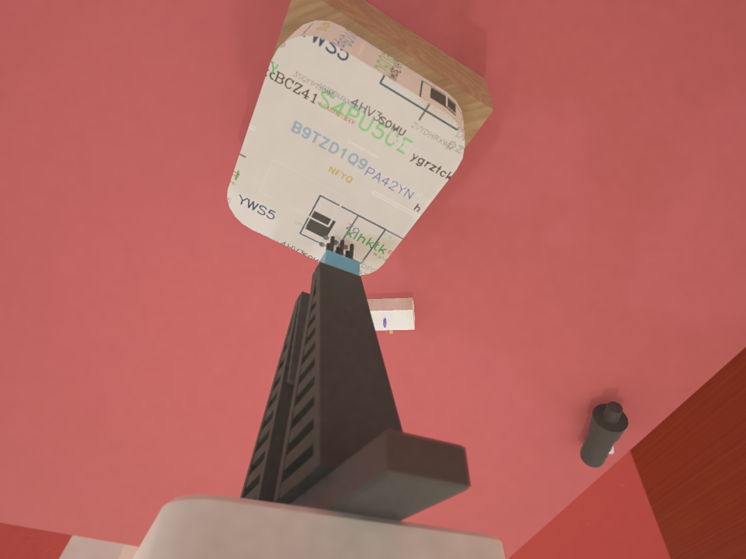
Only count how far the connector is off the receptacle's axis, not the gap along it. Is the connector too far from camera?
No

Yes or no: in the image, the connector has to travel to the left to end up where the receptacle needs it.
Yes

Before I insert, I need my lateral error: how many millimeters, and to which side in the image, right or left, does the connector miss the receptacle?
2.0 mm, right

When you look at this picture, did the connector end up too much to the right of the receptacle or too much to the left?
right

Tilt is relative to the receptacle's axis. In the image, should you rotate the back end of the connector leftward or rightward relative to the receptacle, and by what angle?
Leftward, 7°

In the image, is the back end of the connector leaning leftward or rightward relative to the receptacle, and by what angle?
Rightward, 7°

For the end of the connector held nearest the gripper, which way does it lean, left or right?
right
